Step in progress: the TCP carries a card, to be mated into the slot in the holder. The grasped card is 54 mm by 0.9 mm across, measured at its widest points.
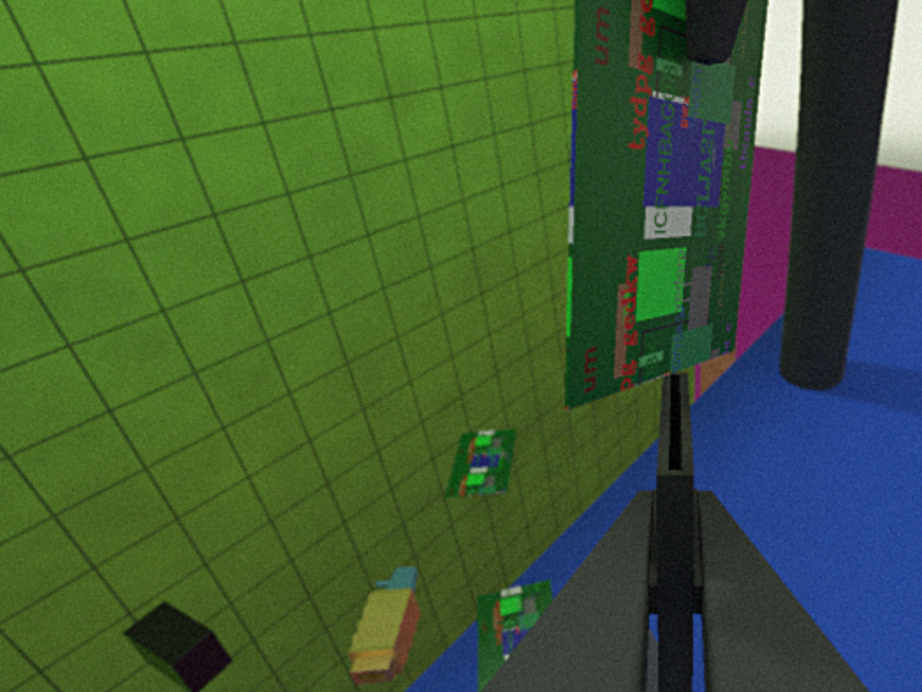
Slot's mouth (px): (675, 413)
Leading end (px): (663, 375)
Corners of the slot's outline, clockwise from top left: (670, 375), (680, 375), (682, 469), (668, 469)
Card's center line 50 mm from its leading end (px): (681, 113)
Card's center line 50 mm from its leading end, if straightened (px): (662, 113)
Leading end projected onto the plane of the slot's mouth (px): (664, 435)
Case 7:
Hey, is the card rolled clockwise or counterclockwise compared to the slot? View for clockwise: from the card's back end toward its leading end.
Clockwise
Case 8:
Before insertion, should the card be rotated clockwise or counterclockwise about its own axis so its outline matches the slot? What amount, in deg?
Counterclockwise, 36.3 degrees
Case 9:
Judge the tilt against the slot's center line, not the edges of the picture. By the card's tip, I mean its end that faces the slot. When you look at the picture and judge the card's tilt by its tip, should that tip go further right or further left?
The tip should go further right.
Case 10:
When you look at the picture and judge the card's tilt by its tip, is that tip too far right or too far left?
The tip is too far left.
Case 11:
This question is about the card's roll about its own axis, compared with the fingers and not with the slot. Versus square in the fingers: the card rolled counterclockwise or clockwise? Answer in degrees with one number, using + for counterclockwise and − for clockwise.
-5.8
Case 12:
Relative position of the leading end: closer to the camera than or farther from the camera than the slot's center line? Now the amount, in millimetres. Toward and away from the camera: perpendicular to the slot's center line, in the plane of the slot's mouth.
Closer, 12.3 mm
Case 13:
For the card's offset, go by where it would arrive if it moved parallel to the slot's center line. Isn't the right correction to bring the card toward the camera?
No
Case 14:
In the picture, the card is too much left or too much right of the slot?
Too much left
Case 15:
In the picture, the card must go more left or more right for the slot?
More right
